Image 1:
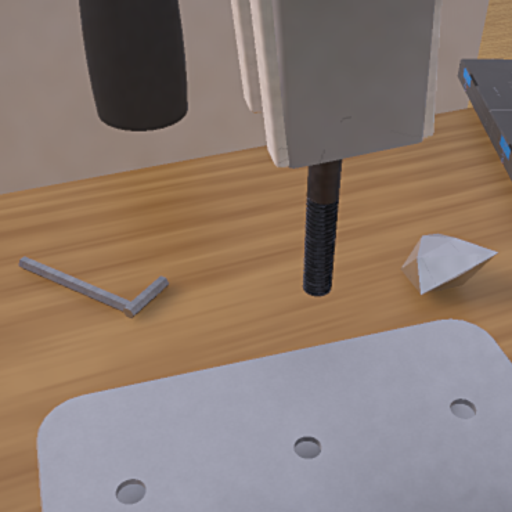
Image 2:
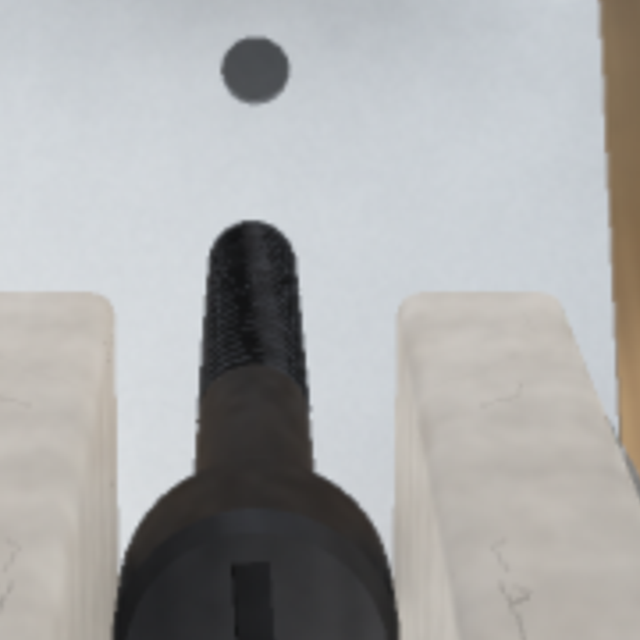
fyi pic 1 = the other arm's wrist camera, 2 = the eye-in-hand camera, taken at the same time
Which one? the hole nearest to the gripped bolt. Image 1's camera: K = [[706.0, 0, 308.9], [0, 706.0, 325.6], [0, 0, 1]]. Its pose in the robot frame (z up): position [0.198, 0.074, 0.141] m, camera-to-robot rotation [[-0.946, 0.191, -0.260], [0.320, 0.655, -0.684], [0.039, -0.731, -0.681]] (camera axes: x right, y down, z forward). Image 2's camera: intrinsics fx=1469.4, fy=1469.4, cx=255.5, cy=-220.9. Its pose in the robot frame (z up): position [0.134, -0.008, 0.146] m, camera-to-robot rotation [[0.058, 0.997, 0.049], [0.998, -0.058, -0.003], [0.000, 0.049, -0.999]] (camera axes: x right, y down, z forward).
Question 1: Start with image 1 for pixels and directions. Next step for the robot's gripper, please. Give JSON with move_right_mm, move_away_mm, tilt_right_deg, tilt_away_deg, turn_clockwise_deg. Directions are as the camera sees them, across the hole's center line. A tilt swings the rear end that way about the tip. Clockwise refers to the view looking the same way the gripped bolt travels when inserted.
{"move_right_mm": 0.1, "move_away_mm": -0.2, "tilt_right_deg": 0, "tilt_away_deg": 0, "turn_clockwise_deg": 0}
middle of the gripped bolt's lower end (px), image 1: (317, 287)
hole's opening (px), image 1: (307, 447)
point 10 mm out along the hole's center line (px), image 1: (309, 416)
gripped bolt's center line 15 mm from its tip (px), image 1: (321, 212)
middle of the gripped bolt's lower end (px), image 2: (251, 262)
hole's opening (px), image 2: (255, 70)
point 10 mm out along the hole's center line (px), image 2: (255, 102)
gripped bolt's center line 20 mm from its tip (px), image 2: (253, 442)
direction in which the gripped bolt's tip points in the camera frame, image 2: [-0.01, -0.05, 1.00]
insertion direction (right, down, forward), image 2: [0.00, -0.05, 1.00]
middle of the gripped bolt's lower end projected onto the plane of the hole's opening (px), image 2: (253, 70)
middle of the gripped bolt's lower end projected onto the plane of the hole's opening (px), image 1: (307, 446)
